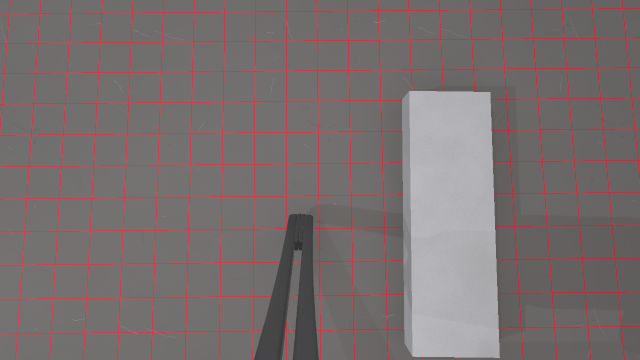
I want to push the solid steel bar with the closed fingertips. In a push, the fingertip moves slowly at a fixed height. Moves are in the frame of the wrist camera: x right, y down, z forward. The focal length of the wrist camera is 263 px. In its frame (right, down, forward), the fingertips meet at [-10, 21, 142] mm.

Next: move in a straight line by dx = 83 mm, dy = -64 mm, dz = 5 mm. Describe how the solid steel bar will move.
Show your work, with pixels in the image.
The push goes from [301, 218] to [450, 102].
In the image, it goes mostly right.
The center of mass is at [446, 218].
The push's line passes above the center of mass.
Pushing right, above the center of mass, turns it clockwise.
Answer: It slides, and turns clockwise by about 20° (seen from above).

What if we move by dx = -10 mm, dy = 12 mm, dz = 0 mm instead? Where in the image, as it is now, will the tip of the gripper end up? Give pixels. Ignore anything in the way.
[282, 240]
